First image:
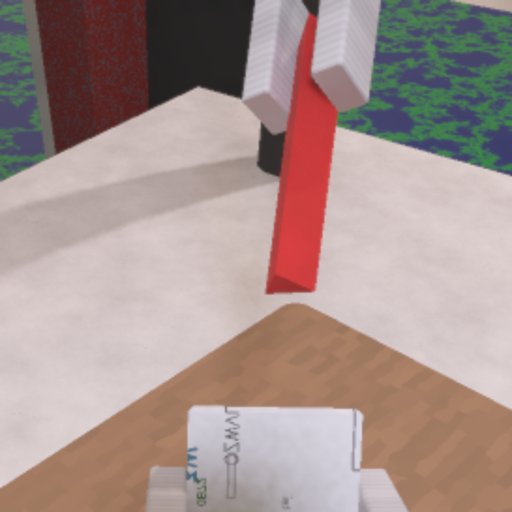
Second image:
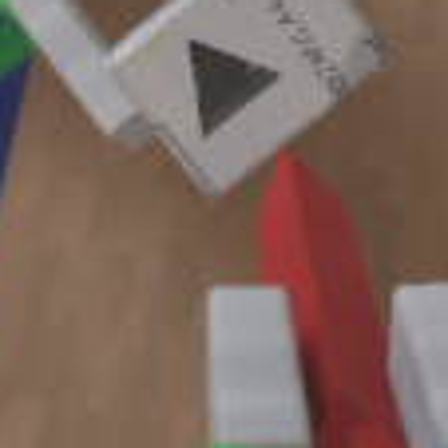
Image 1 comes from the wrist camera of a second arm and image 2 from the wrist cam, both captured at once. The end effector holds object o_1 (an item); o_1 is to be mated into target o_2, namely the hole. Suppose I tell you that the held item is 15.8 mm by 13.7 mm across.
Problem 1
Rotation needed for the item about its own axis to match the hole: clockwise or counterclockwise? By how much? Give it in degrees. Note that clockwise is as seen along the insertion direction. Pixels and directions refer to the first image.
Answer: 26° counterclockwise
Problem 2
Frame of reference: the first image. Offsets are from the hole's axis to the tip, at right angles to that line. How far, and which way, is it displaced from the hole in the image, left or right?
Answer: 2 mm left
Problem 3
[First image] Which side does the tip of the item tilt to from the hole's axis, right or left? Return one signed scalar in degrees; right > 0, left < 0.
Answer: -5
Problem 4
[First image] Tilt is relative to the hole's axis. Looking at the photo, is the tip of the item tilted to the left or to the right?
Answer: To the left.
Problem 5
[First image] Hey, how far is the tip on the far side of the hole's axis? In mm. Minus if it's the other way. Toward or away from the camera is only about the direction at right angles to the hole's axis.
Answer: 17
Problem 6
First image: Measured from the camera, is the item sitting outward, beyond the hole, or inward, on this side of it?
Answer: Outward
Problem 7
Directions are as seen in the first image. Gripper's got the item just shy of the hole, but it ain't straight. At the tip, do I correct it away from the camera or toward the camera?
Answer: Away
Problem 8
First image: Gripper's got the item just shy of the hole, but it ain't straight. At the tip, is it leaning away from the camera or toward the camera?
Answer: Toward
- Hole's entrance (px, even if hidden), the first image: [289, 409]
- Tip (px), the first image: [285, 287]
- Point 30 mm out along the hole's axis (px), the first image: [292, 297]
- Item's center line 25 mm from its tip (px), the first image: [295, 205]
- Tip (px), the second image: [295, 193]
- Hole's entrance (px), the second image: [224, 84]
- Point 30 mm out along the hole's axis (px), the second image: [228, 105]
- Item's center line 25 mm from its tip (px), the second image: [309, 258]
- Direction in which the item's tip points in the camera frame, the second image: [0.01, -0.49, 0.87]
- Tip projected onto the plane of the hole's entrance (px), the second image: [282, 156]
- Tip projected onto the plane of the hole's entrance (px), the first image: [281, 411]
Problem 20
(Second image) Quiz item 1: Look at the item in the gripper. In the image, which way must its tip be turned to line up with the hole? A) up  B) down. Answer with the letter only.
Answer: B
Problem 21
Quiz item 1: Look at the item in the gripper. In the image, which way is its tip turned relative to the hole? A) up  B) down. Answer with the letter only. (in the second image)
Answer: A
